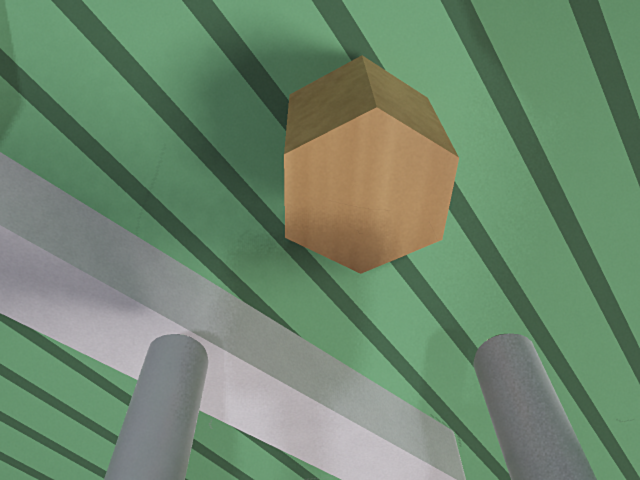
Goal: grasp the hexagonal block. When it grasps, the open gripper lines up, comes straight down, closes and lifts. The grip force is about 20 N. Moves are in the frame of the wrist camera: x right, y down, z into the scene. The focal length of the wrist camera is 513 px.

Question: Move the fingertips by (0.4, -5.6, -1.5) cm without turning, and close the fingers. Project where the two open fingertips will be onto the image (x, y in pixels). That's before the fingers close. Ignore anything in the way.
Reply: (214, 99) and (515, 102)

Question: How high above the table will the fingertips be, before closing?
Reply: 2.0 cm

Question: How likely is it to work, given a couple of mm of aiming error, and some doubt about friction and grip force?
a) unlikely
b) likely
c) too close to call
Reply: a
